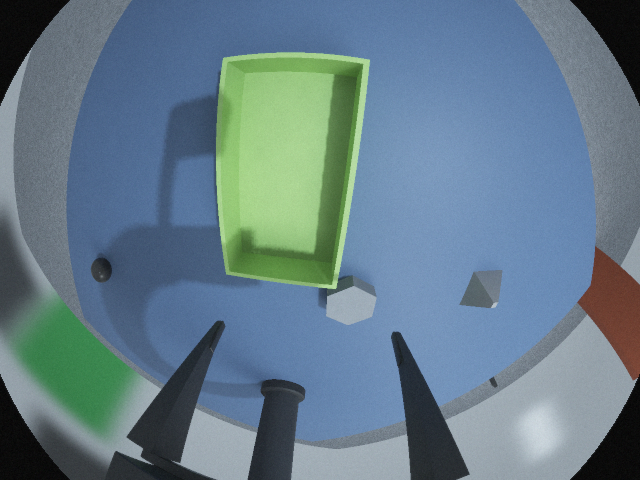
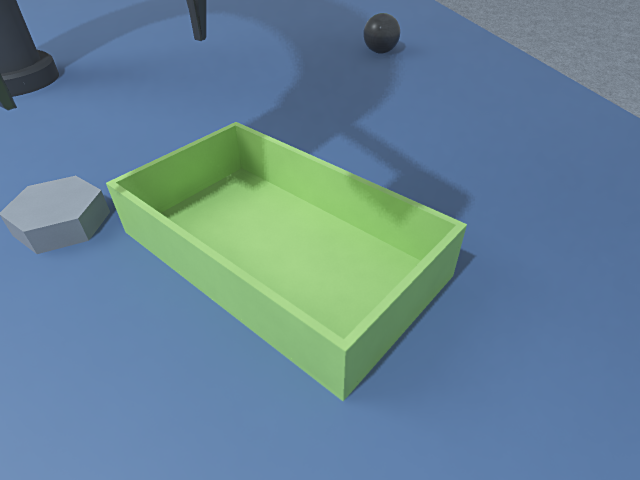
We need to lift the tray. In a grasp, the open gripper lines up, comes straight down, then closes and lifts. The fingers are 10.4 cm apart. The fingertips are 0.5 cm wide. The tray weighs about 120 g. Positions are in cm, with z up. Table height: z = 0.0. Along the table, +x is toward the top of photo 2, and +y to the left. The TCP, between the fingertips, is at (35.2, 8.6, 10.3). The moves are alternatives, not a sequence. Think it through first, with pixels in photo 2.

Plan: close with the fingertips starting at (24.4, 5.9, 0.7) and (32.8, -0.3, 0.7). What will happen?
Open fingertips: (161, 364) and (301, 241)
Their height above the table: 0.7 cm
Way in: clear.
The fingers overlap it by 3.1 cm from their tips.
Width at the pads: 0.4 cm
Once gripped, the pads press on it head-on.
Weight: about 120 g
Center of mass: (277, 237), 5.1 cm horizontally from the middle of where it's gripped
The pads can hold that.
Answer: It's held firmly, and lifts cleanly.

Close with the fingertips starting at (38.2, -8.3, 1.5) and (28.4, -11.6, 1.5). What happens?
Open fingertips: (421, 179) and (519, 286)
Their height above the table: 1.5 cm
Way in: clear.
Between the pads: nothing. They close 1.5 cm to the side of it.
Answer: The fingers miss it, and close on air.

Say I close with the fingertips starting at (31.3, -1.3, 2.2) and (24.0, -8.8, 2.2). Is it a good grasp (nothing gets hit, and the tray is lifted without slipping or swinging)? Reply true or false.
Open fingertips: (318, 240) and (492, 351)
Their height above the table: 2.2 cm
Way in: clear.
The fingers overlap it by 1.6 cm from their tips.
Width at the pads: 0.4 cm
Once gripped, the pads press on it head-on.
Weight: about 120 g
Center of mass: (277, 237), 8.8 cm horizontally from the middle of where it's gripped
The pads can hold that.
Answer: true
